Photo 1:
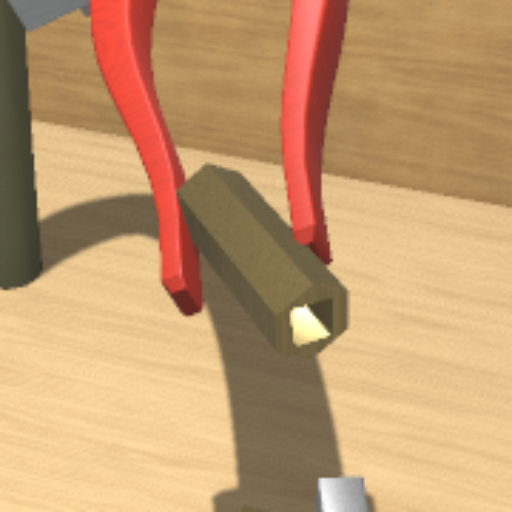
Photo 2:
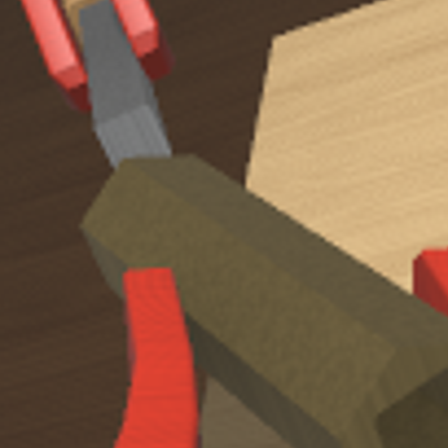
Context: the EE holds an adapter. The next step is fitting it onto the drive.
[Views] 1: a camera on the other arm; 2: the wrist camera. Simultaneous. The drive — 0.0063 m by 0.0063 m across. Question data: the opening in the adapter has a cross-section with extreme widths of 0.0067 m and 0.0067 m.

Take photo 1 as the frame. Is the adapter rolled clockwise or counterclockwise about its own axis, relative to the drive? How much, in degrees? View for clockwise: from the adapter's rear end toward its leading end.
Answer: Clockwise, 1 degree

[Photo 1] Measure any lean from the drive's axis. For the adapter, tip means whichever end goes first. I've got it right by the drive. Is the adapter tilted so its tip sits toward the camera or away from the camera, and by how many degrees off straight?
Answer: Tip toward the camera, 9°

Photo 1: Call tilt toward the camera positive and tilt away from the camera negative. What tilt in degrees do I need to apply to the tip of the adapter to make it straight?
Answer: -9°

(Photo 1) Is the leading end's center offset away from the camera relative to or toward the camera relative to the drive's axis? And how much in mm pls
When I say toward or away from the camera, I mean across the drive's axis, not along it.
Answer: Toward, 1.5 mm

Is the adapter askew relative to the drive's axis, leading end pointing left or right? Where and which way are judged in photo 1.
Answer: Right

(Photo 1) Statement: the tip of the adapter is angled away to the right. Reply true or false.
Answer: true

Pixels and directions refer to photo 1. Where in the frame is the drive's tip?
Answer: (338, 490)

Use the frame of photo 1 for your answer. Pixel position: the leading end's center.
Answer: (312, 322)

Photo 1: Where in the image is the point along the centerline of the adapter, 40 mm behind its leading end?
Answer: (213, 204)

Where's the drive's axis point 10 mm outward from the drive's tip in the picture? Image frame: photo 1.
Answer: (329, 432)

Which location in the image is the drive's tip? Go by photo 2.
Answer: (133, 141)

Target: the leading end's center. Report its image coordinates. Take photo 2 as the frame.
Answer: (149, 219)

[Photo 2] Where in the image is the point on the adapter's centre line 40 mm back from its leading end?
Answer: (411, 416)

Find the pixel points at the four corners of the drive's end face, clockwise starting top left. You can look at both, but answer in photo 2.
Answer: (93, 128), (147, 102), (172, 154), (118, 179)

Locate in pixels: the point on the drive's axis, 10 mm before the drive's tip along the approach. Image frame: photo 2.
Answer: (139, 169)

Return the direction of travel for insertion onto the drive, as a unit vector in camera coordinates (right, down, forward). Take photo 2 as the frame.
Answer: [-0.02, -0.26, 0.96]

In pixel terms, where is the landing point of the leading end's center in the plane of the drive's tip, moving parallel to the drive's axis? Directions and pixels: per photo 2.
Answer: (129, 128)

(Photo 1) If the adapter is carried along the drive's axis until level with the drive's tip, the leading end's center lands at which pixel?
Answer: (337, 484)
